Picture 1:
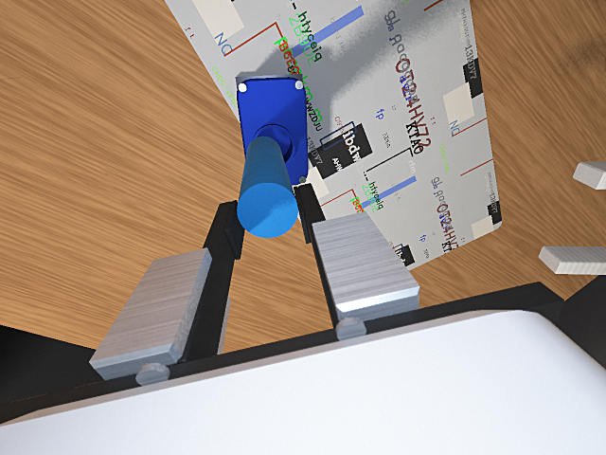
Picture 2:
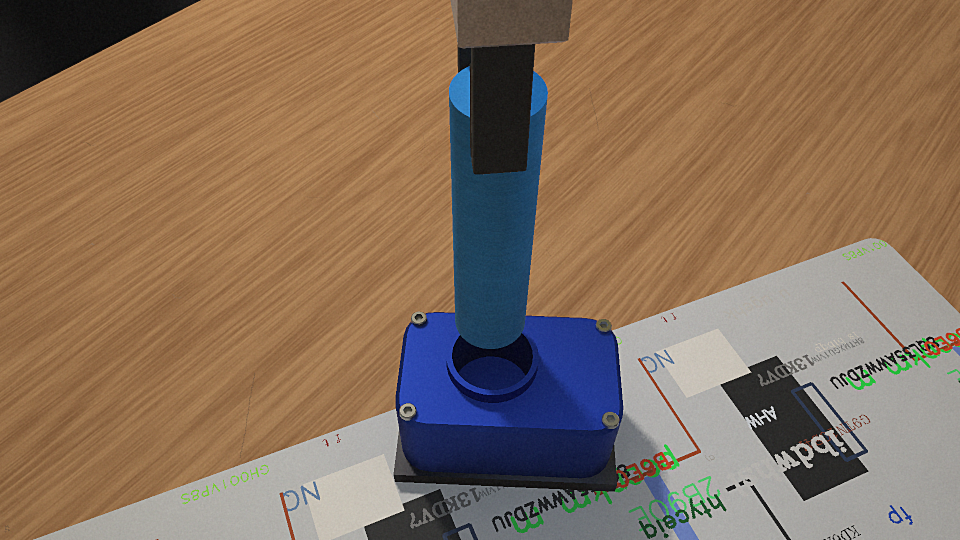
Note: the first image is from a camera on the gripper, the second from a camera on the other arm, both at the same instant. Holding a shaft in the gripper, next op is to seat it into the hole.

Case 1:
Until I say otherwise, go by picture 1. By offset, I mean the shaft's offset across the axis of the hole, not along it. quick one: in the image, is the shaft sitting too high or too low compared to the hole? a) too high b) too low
b

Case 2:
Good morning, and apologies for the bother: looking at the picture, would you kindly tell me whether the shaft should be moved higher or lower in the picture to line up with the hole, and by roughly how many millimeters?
Higher, by 1.7 mm

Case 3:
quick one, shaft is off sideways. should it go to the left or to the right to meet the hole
to the right

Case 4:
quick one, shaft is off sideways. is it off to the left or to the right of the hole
to the left
